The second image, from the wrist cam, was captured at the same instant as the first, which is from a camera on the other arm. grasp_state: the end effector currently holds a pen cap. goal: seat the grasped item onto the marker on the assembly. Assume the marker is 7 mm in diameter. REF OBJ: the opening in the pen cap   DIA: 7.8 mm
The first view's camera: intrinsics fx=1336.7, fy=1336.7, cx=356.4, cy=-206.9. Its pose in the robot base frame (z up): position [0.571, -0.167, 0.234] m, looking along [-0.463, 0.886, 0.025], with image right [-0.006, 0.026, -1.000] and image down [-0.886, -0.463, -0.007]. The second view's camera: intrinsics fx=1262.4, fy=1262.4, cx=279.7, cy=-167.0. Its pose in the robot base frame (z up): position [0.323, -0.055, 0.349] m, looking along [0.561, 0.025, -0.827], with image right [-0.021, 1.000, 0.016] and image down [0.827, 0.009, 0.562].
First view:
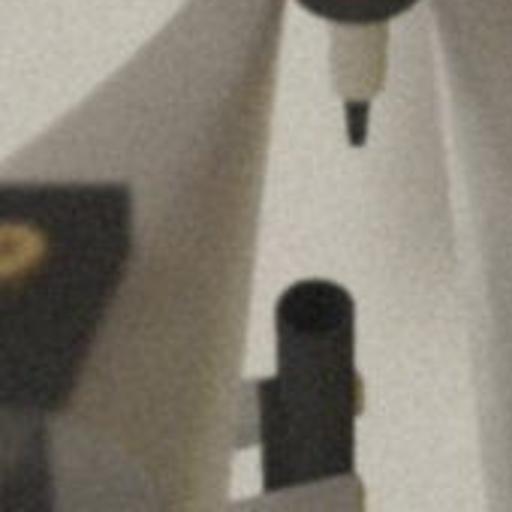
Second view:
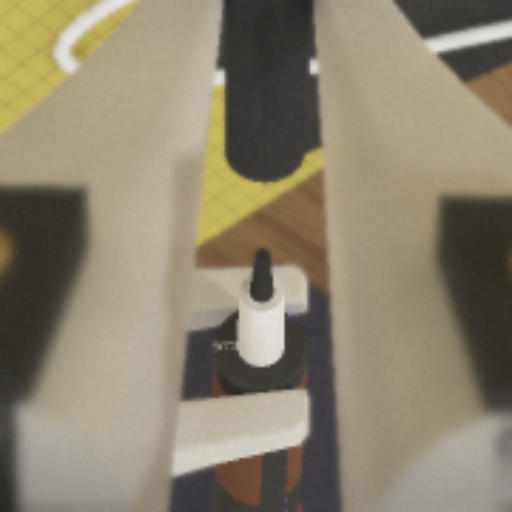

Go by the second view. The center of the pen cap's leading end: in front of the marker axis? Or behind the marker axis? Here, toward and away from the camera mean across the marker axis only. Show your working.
The second view: leading end at (264, 152), marker at (262, 254)
The first view: leading end at (315, 308), marker at (356, 141)
Let g be the gap along the axis, d the offset away from the second view's camera, and s the offset to the right in the second view
s ≈ 0.0 mm
In the second view it looks 11.8 mm out along the axis: 0.6 g + 0.8 d = 11.8
In the first view it looks -5.1 mm across the axis (right is positive): 1.0 d = -5.1
Solving: g = 26.5 mm, d = -5.1 mm
So: In front
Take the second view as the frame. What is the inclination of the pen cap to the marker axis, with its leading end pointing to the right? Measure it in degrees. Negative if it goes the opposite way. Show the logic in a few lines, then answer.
Leading end at (264, 152)
20 mm back along its center line: (267, 32)
If it were straight, that would be at (267, 32)
The difference has a component of 0.5 px to the right
At about 8.83 px/mm, that's 0.5 / 8.83 = 0.1 mm
Its tail end leans asin(0.1 / 20) = 0° that way
So: 0
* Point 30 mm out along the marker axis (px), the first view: (356, 329)
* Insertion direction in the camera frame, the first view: [0.00, -0.89, -0.46]
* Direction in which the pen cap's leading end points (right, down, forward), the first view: [0.00, -0.88, -0.47]
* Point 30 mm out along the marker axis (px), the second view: (265, 100)
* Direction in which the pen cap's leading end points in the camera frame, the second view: [-0.02, 0.82, 0.57]
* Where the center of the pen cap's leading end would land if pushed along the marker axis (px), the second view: (261, 285)
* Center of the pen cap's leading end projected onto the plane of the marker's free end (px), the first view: (311, 141)
